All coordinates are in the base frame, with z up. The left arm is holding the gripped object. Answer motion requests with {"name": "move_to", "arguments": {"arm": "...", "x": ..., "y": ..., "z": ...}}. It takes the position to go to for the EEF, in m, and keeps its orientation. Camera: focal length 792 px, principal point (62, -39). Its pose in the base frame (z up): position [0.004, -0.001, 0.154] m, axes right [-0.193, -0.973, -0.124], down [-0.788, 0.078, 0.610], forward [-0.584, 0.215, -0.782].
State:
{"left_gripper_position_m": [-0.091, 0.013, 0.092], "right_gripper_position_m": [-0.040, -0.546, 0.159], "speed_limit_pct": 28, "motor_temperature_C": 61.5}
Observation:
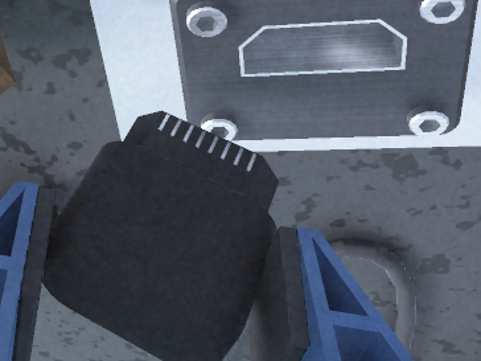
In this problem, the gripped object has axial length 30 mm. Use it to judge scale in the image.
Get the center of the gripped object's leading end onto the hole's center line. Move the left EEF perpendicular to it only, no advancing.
{"name": "move_to", "arguments": {"arm": "left", "x": -0.083, "y": -0.006, "z": 0.092}}
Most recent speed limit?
28%
